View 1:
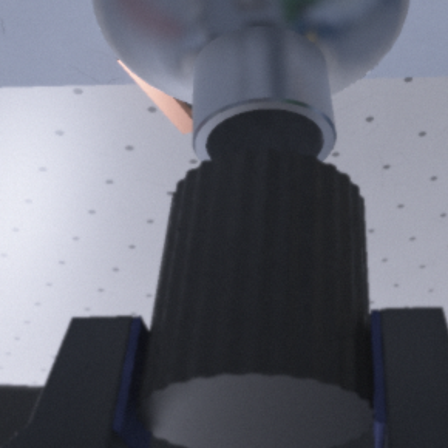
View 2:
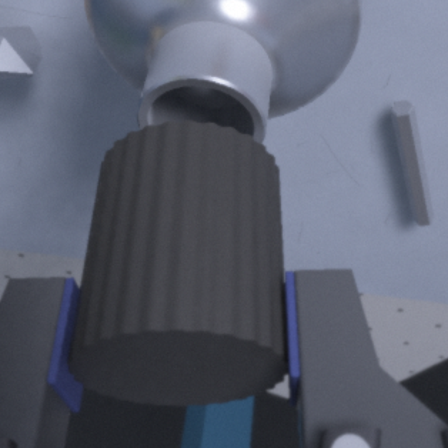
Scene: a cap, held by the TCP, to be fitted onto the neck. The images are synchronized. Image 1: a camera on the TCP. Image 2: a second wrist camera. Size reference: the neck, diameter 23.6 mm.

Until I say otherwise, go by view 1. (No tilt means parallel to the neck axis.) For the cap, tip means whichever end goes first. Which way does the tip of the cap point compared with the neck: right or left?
Right
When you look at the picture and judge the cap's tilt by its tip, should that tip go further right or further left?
The tip should go further left.
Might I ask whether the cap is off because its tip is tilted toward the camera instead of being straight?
No
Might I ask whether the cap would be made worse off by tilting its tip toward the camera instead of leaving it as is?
No
